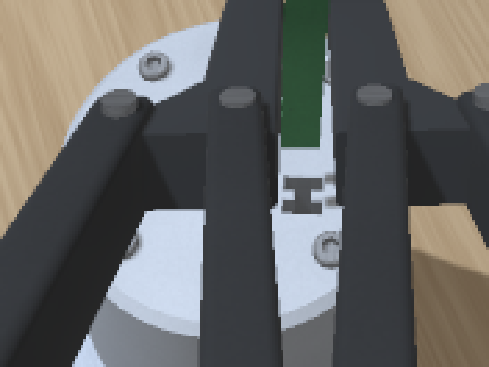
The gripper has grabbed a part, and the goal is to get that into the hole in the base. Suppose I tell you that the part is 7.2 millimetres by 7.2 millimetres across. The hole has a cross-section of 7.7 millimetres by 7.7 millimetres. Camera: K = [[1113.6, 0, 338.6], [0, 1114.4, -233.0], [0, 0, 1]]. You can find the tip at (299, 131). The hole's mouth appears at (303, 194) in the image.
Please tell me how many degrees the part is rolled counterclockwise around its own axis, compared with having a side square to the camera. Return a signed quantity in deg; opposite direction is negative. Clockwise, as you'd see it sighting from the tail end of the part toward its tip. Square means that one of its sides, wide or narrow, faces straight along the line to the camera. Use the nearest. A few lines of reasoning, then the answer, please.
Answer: Across its tip, its midline runs from (280, 131) to (319, 131)
Square to the camera, that would run from (280, 130) to (319, 132)
So it's rolled about 2° counterclockwise
Answer: 2
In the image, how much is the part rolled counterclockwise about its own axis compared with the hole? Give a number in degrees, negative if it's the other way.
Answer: 3
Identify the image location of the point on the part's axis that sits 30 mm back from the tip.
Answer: (304, 27)
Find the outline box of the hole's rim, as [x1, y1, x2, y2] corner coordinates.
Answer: [282, 176, 323, 213]
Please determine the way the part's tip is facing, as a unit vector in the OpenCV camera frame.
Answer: [-0.05, 0.79, 0.62]
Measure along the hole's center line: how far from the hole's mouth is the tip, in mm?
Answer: 20.0 mm
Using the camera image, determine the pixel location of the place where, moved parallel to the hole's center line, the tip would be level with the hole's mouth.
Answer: (300, 191)
